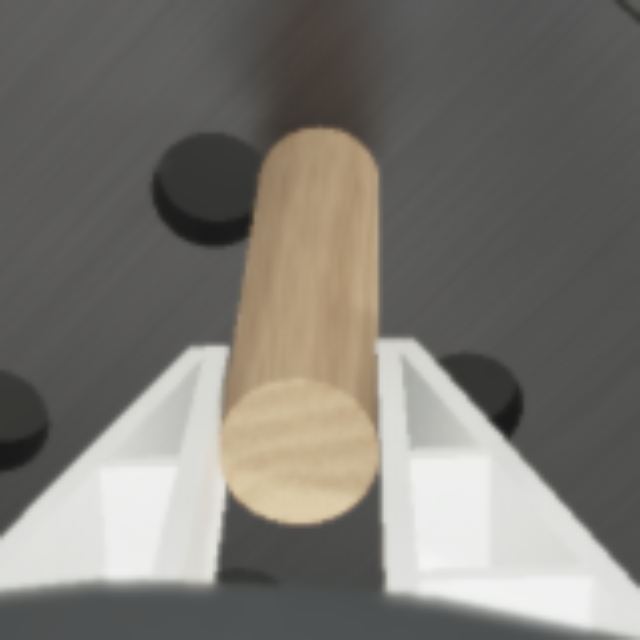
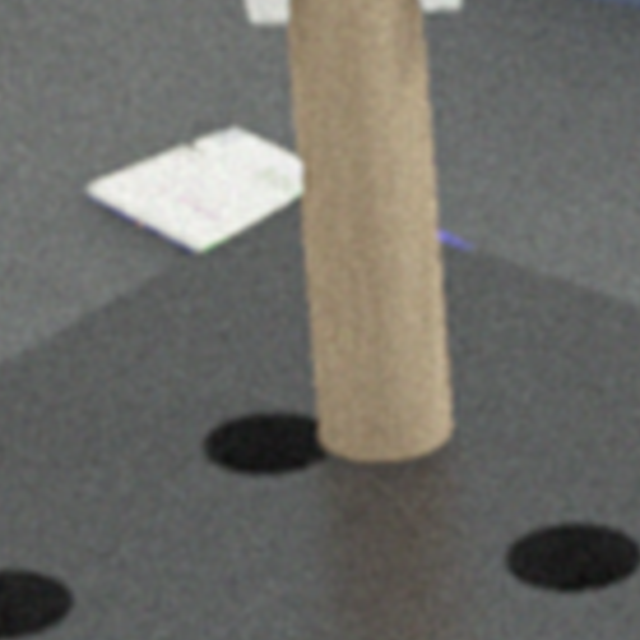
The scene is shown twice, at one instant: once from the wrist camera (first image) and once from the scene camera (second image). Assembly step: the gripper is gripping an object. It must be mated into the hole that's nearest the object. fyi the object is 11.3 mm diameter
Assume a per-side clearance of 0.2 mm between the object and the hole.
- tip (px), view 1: (319,185)
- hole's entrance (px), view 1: (212,190)
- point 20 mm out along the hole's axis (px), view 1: (200,271)
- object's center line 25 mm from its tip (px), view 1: (311,284)
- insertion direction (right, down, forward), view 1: [0.02, -0.43, 0.90]
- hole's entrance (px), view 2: (268,443)
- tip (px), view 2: (385,429)
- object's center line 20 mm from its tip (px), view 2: (369,222)
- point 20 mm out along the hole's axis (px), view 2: (256,237)
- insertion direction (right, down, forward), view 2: [0.06, 0.94, 0.35]
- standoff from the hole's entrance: 0 mm
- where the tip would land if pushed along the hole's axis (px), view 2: (385,432)
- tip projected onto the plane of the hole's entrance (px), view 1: (319,184)

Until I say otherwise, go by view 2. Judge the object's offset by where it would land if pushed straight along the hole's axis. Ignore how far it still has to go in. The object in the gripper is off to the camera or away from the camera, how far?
Away from the camera, 1 mm.

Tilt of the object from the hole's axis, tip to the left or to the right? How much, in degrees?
1 degree right

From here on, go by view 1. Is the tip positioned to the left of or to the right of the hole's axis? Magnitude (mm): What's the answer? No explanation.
10 mm right

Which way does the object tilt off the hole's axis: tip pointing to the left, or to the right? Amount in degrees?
1 degree right
